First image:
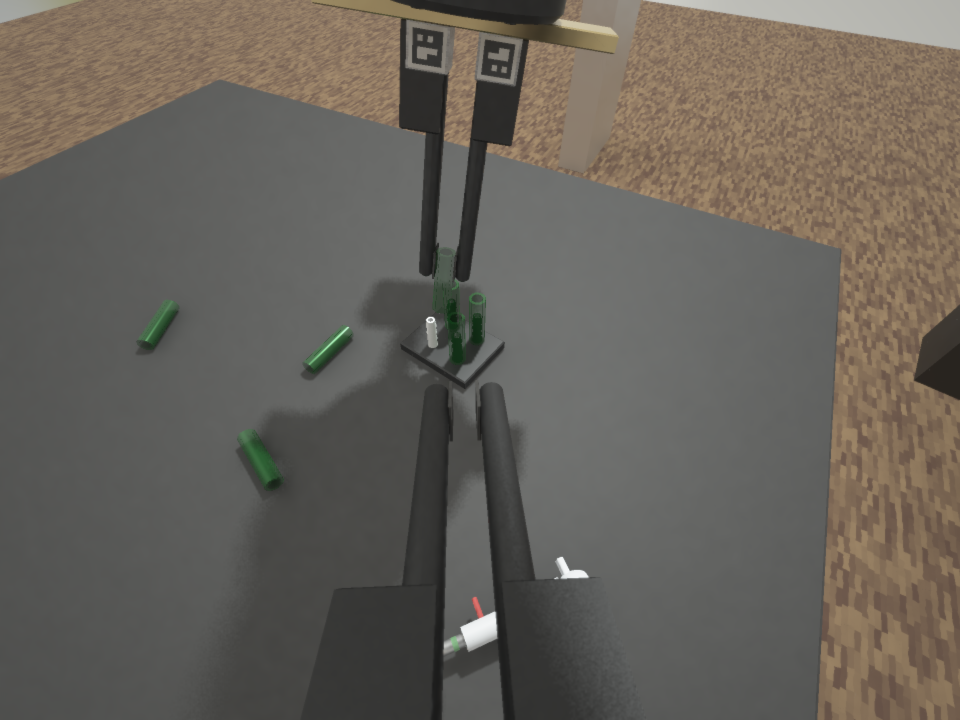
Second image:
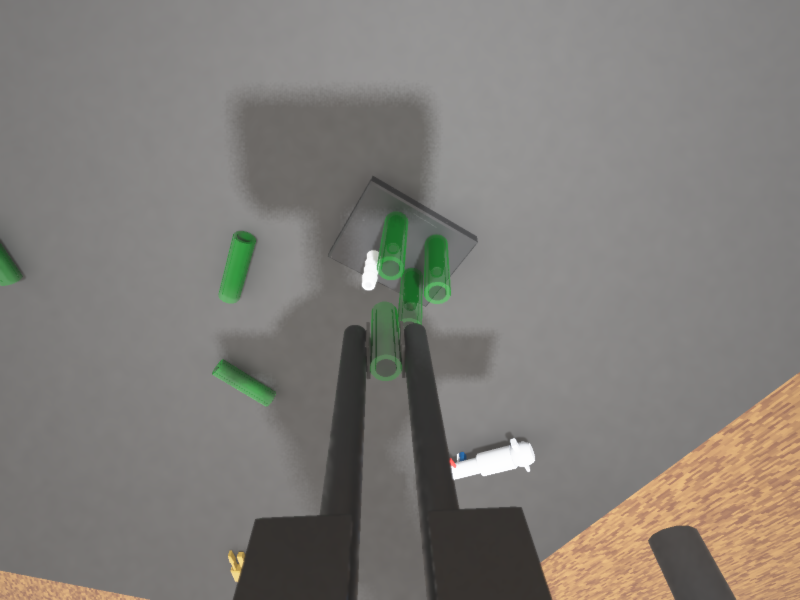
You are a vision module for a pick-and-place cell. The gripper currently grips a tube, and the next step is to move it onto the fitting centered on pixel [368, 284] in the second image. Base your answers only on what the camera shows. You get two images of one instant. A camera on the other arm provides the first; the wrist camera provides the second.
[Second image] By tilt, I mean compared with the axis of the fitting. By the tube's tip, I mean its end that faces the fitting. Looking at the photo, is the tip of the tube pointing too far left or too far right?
It's pointing too far left.

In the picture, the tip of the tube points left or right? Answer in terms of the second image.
left

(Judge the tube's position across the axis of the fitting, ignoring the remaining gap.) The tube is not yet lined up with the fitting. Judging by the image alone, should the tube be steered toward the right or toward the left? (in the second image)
Toward the left

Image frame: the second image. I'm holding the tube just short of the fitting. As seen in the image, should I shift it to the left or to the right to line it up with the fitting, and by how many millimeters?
To the left, 8 mm

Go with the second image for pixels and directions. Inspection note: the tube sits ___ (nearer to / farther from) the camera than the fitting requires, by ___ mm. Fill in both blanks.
Farther from, 2 mm

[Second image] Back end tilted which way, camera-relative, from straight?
Toward the camera.

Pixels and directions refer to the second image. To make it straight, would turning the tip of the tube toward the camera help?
Yes

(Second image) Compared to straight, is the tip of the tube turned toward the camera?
No
